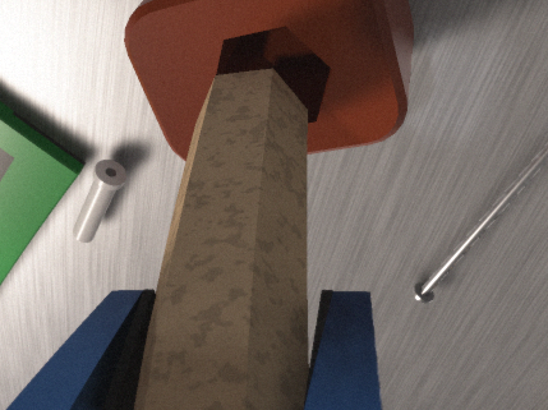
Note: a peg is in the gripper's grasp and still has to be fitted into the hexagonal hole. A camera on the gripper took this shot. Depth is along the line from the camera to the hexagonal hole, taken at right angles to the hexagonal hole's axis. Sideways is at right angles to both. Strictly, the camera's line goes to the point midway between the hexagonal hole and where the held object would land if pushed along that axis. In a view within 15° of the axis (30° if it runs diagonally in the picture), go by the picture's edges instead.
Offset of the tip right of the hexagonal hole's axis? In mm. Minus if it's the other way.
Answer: -1.1

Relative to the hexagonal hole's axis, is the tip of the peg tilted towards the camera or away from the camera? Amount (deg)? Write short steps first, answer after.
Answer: Tip at (251, 116)
50 mm back along its center line: (228, 303)
If it were straight, that would be at (179, 322)
The difference has a component of 29.0 px towards the camera
At about 4.77 px/mm, that's 29.0 / 4.77 = 6.1 mm
Its tail end leans asin(6.1 / 50) = 7° that way, so its tip points away from the camera
=> Away, 7°

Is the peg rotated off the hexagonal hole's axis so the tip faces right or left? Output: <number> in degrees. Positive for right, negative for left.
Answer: -6

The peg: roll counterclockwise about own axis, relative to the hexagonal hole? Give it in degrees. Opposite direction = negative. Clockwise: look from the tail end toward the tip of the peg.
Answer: -10

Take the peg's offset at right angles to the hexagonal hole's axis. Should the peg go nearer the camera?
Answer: Yes

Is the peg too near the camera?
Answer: No

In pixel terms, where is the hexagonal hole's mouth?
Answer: (270, 81)

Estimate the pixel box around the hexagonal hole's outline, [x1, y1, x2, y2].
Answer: [213, 27, 330, 130]

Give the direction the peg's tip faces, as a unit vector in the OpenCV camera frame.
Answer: [-0.15, -0.65, 0.74]

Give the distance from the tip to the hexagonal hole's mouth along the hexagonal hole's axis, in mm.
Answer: 7.2 mm

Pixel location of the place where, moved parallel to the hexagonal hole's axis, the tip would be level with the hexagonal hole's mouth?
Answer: (259, 95)
